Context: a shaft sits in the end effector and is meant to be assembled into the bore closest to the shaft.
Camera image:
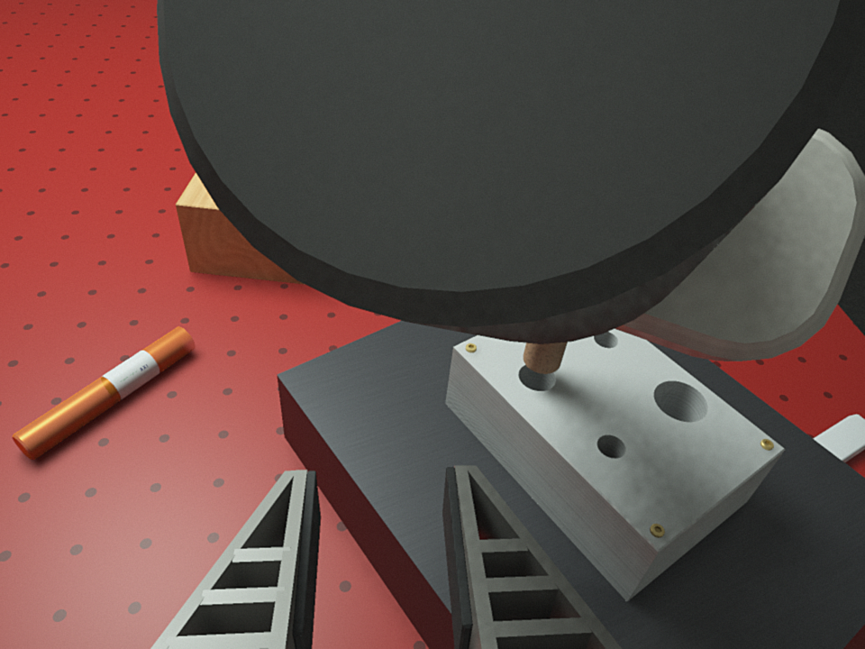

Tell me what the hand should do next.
It's lined up and straight, so guide it straight in.
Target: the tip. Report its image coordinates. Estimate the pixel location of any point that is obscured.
(541, 362)
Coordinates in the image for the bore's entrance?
(537, 376)
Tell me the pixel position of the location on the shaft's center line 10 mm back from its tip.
(545, 346)
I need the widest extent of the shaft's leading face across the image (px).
29 px
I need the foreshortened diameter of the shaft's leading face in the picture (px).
20 px
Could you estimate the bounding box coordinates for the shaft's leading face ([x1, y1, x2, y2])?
[526, 352, 555, 373]
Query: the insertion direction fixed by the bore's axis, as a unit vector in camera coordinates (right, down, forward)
[-0.08, 0.72, 0.69]
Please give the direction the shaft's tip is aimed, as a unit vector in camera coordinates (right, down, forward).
[-0.08, 0.72, 0.69]
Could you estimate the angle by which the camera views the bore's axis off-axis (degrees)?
44°
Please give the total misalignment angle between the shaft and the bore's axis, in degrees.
0°
